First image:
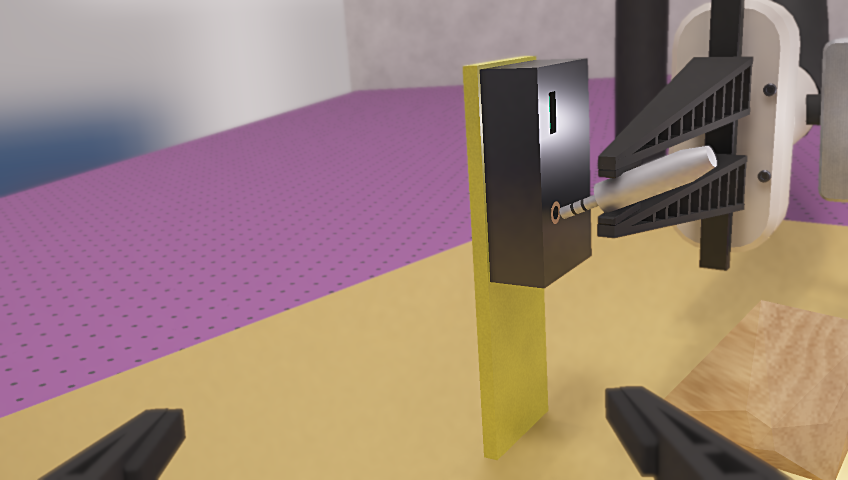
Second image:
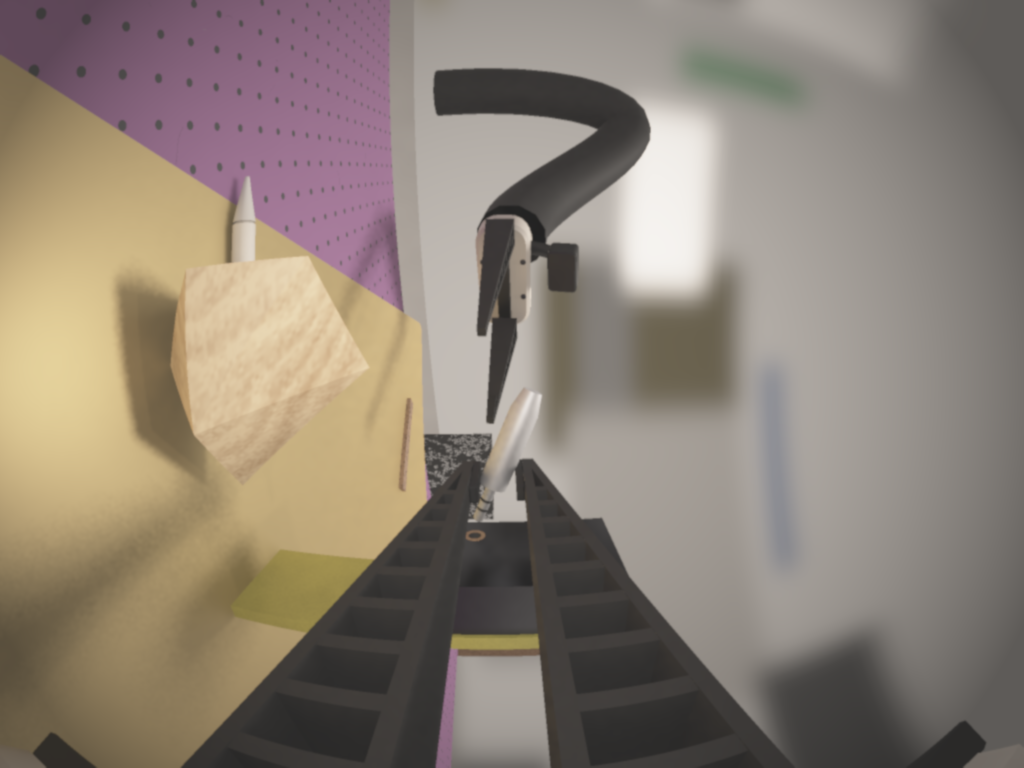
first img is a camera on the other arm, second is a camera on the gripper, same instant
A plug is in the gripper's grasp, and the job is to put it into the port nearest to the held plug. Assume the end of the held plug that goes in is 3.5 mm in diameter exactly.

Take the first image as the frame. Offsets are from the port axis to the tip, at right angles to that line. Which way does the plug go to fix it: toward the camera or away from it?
Away from the camera, 4.3 mm.

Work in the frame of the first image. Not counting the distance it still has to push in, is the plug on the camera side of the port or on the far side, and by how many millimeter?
On the camera side, 4.3 mm.

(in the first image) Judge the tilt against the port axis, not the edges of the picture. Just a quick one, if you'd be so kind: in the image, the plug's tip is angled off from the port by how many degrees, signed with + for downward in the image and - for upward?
+22.3°

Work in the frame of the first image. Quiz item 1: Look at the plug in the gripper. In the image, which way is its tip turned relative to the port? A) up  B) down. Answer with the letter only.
B

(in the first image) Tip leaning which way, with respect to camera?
Away from the camera.

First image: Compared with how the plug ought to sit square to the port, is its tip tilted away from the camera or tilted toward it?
Away from the camera

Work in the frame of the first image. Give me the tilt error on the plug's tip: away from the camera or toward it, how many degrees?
Away from the camera, 6.0°
